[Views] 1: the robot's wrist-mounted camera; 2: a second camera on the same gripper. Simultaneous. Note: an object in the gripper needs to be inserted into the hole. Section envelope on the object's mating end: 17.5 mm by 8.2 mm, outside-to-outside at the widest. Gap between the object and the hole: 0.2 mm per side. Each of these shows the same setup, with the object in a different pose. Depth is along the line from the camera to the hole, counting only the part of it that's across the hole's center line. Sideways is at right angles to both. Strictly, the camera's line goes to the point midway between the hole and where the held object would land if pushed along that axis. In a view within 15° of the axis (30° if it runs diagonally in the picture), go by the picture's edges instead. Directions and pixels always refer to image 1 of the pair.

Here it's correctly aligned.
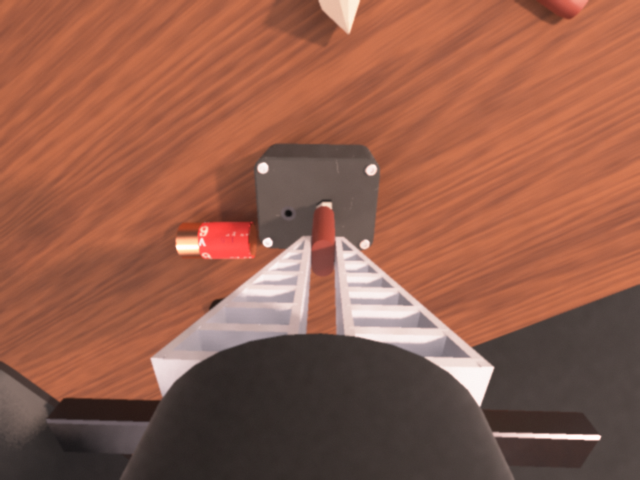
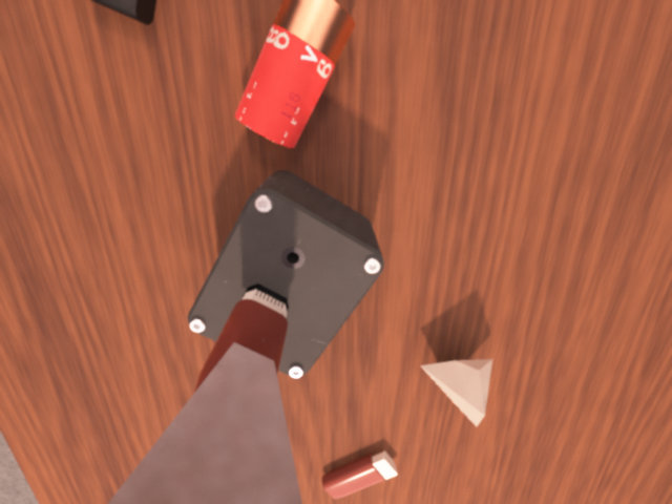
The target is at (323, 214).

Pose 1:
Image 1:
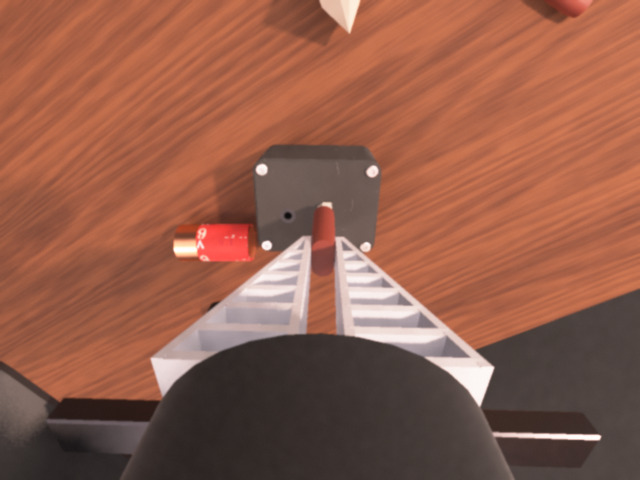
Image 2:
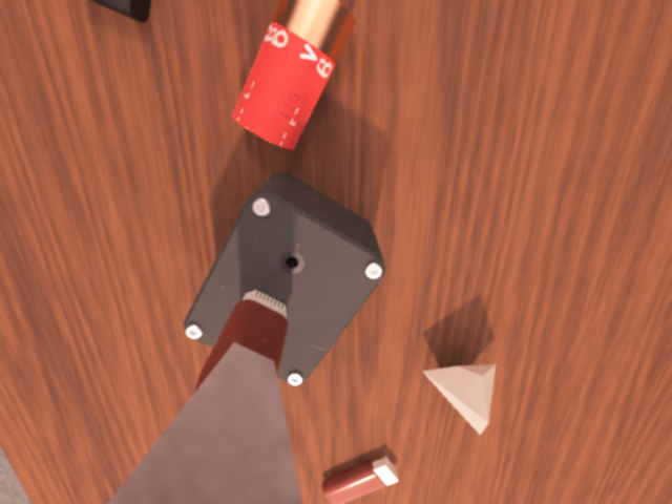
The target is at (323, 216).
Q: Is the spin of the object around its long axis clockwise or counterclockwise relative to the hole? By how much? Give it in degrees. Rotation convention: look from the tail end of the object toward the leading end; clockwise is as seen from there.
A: 0 degrees

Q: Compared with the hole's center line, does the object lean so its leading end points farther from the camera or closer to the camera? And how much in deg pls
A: 0 degrees

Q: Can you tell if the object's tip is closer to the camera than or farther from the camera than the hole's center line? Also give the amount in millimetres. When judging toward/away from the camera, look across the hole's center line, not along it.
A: 0.0 mm
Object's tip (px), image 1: (323, 216)
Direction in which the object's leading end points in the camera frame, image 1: [0.03, -0.45, 0.89]

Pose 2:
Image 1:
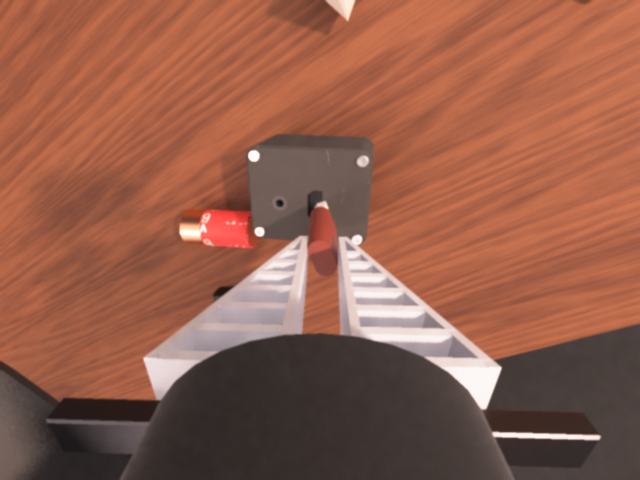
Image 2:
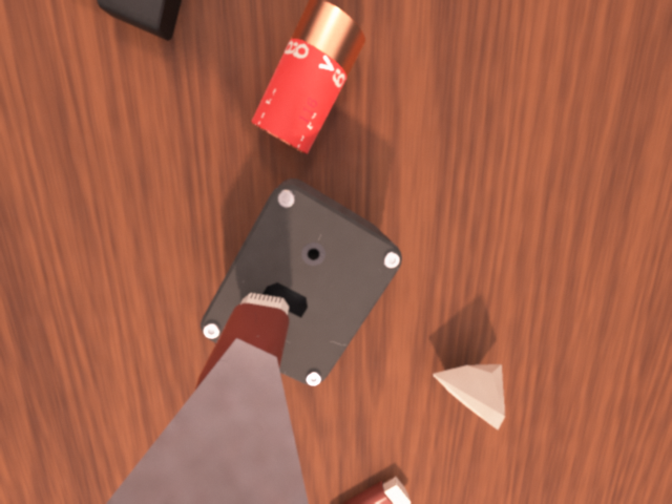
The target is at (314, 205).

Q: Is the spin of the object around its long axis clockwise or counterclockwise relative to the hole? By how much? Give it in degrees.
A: 21 degrees counterclockwise

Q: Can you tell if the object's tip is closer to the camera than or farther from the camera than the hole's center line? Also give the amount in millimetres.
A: 3.4 mm farther
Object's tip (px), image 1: (323, 216)
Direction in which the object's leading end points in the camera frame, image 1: [0.02, -0.45, 0.89]

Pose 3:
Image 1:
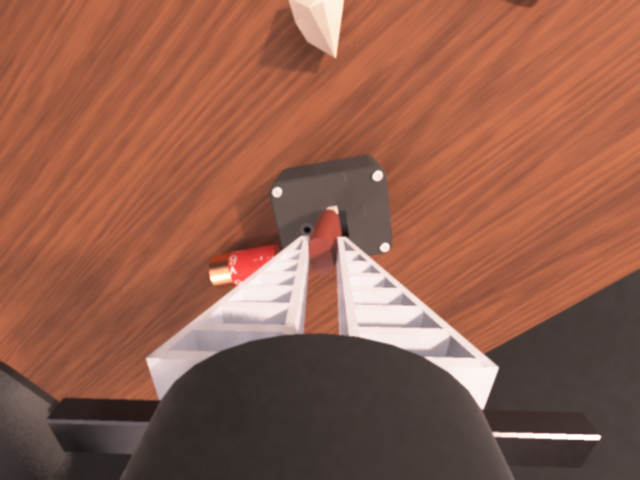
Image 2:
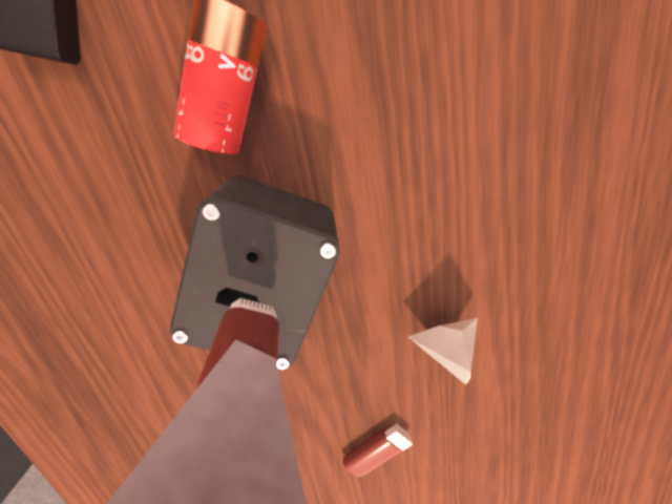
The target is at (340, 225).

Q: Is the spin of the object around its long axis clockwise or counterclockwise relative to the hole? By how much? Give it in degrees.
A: 1 degree counterclockwise

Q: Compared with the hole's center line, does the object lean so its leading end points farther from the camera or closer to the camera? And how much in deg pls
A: 2 degrees farther

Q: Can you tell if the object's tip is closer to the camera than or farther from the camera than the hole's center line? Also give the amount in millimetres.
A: 6.6 mm closer
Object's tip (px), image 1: (332, 221)
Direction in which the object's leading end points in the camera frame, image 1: [0.14, -0.38, 0.92]
